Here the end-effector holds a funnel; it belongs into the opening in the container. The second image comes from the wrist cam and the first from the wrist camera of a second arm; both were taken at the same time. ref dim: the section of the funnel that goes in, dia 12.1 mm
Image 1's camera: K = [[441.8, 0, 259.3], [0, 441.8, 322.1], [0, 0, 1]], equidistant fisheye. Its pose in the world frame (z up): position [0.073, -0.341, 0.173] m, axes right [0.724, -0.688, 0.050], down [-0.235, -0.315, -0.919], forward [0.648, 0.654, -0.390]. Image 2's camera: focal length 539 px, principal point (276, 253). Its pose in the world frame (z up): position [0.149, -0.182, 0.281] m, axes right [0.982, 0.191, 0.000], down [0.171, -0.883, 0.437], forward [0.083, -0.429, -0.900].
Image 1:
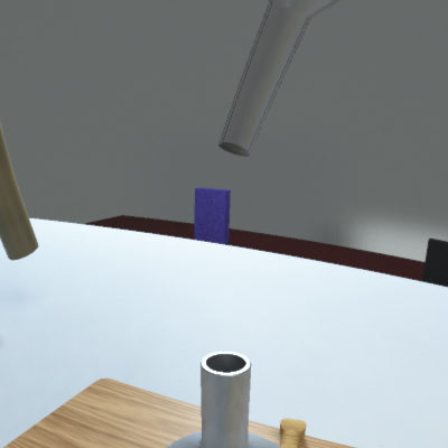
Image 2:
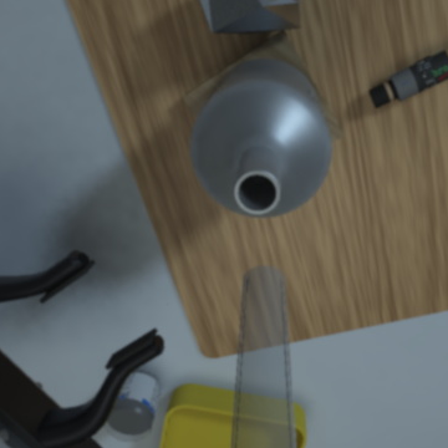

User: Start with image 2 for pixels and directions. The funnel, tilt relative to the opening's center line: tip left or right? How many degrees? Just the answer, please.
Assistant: Left, 2°
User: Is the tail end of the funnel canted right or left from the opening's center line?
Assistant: Right
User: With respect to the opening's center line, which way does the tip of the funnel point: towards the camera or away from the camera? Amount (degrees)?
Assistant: Towards, 22°
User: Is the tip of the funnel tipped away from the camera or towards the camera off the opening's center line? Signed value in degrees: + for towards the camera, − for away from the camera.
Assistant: 22
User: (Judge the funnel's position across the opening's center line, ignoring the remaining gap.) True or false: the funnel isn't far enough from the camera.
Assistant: True
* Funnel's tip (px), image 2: (264, 279)
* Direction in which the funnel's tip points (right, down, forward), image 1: [-0.35, 0.76, 0.54]
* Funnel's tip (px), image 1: (234, 150)
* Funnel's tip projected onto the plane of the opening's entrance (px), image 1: (227, 356)
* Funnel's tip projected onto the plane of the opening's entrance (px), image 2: (268, 186)
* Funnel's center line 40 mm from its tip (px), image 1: (285, 21)
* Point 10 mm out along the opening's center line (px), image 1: (226, 334)
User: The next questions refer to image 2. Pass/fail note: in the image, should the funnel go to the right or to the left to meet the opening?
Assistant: To the left
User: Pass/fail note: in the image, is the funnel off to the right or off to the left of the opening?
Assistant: Off to the right
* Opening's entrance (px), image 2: (257, 193)
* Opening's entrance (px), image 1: (225, 362)
